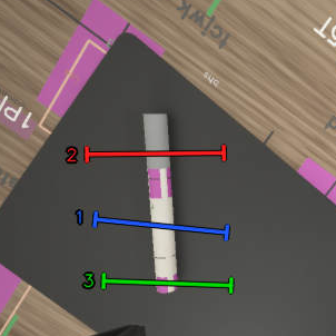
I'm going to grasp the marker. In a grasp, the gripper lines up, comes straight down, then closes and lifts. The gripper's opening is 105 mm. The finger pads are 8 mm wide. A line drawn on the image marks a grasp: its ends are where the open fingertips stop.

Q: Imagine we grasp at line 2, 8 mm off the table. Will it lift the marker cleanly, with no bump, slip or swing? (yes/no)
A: yes
